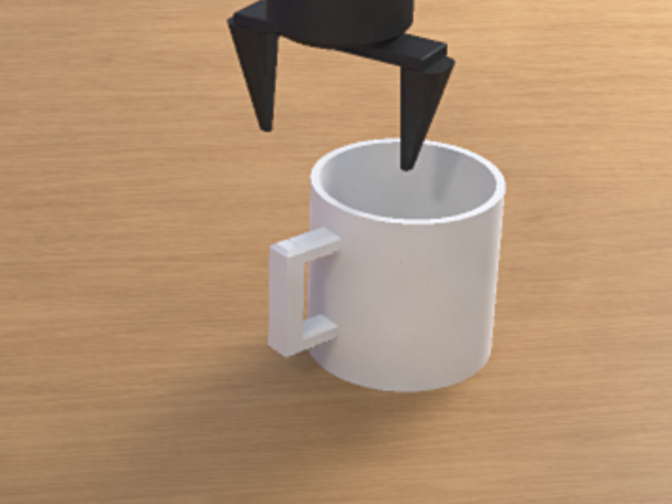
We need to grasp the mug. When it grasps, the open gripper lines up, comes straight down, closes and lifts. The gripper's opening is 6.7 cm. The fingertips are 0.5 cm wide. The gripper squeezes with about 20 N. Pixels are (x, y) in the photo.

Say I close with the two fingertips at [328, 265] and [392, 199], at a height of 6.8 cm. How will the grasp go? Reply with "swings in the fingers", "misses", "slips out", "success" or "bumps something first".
success
